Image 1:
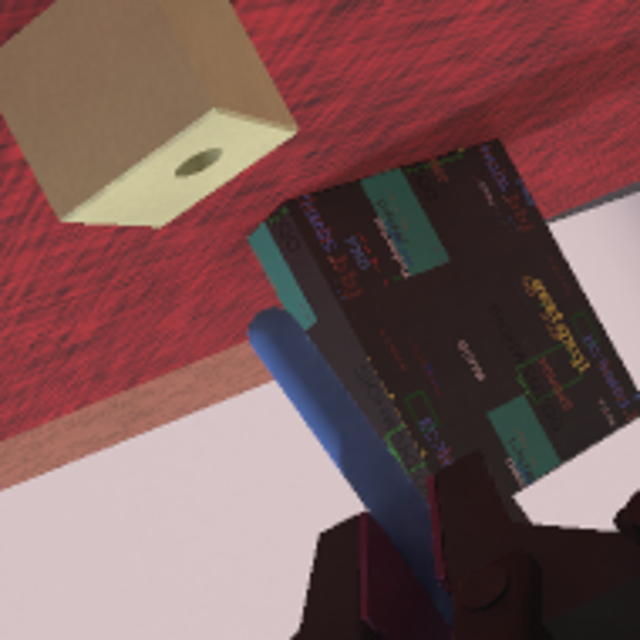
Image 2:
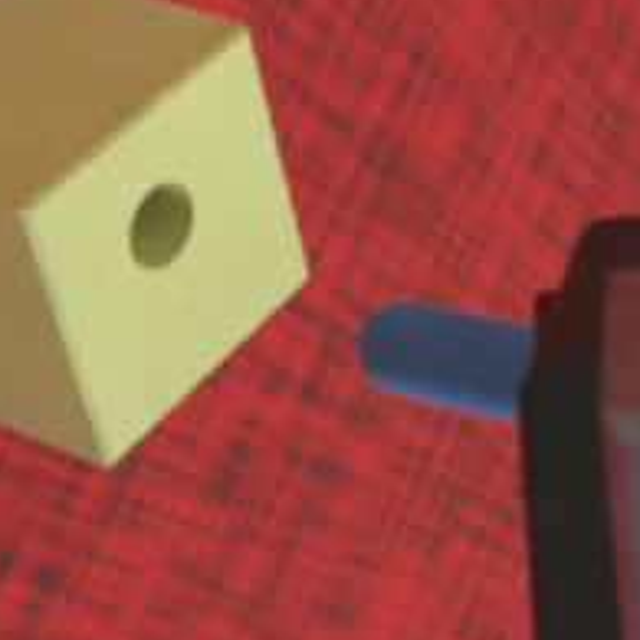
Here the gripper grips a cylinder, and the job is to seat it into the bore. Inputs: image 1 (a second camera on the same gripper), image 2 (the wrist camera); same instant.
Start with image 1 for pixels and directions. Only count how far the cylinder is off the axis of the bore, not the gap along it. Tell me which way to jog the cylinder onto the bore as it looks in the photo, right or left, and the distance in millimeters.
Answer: Right, 1.9 millimeters

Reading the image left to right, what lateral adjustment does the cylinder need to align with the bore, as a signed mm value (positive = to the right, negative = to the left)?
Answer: +1.9 mm

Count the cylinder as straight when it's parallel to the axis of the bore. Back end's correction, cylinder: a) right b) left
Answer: b

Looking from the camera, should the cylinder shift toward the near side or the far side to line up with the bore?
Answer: Far side

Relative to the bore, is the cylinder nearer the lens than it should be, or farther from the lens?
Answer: Nearer

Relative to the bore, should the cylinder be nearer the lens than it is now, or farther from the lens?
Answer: Farther
